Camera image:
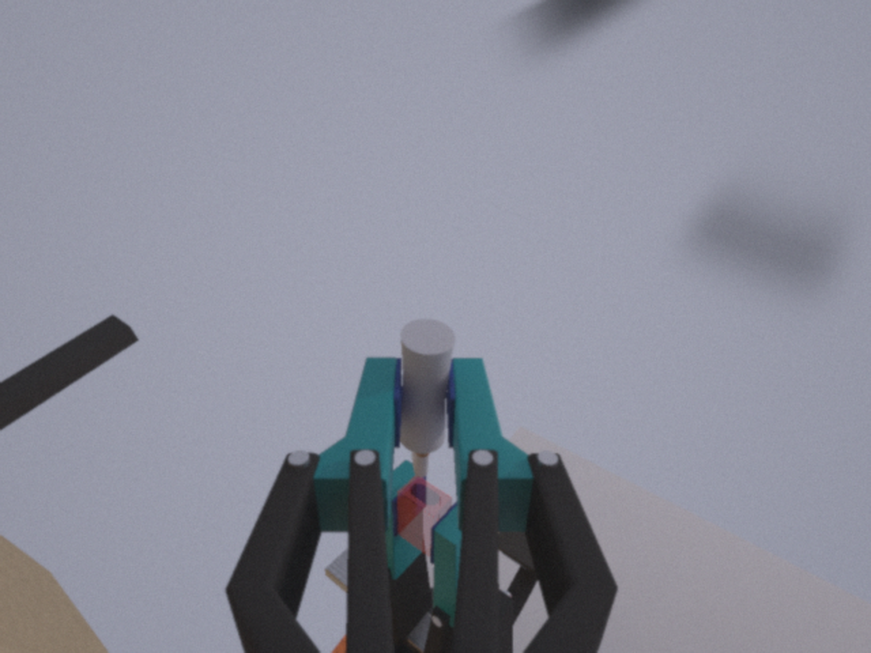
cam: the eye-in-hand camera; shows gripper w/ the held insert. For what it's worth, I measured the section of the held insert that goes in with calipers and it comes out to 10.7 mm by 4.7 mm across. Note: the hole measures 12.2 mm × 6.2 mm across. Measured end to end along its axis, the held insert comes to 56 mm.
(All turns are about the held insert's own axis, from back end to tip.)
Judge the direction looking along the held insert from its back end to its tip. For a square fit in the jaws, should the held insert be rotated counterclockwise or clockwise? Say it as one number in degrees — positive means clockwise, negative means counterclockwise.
+10
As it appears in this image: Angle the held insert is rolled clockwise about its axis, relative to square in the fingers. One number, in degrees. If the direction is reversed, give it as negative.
-10
